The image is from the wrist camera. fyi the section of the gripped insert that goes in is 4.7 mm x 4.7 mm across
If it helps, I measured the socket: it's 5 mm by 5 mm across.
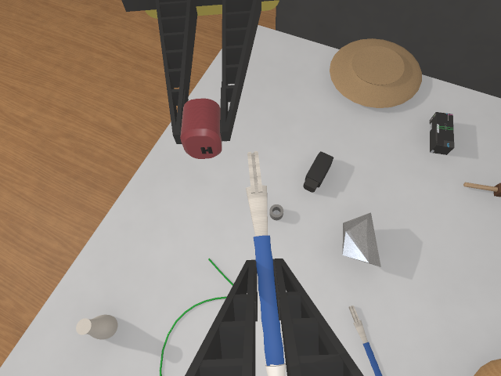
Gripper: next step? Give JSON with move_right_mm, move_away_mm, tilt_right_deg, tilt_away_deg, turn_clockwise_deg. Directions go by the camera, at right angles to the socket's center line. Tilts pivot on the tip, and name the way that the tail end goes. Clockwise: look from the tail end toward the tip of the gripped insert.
{"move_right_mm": -20.6, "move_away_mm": 7.0, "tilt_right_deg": -4, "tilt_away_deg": -10, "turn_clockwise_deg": 0}
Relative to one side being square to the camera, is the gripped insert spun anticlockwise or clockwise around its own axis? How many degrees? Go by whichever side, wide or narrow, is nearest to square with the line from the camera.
Can't tell exactly from this view: somewhere between 24 degrees clockwise and 14 degrees anticlockwise. A closer look or another angle would help.
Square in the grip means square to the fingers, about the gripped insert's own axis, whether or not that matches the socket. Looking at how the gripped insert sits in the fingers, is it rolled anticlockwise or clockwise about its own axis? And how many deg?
Can't tell exactly from this view: probably between 19 degrees clockwise and 19 degrees anticlockwise. I'd look again from closer, or from another side.
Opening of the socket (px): (206, 150)
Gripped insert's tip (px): (252, 153)
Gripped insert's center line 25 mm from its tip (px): (258, 208)
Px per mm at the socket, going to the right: 2.2
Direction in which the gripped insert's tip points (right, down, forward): [-0.09, -0.93, 0.34]
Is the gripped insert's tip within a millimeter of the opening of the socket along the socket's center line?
No
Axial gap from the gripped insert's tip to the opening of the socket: 6.8 mm
